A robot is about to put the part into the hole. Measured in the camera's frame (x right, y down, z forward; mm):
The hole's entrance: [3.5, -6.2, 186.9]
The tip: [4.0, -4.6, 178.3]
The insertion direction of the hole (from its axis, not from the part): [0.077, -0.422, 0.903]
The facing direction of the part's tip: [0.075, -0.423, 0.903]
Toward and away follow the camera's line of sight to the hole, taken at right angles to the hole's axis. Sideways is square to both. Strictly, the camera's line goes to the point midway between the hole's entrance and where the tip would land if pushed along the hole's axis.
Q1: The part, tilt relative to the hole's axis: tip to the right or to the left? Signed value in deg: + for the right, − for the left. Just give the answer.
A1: 0

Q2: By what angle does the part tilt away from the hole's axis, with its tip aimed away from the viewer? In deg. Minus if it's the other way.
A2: 0

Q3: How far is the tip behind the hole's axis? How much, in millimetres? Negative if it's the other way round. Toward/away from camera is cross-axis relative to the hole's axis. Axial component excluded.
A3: -2.3

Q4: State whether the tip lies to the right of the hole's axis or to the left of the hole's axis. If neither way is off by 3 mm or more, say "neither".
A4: neither
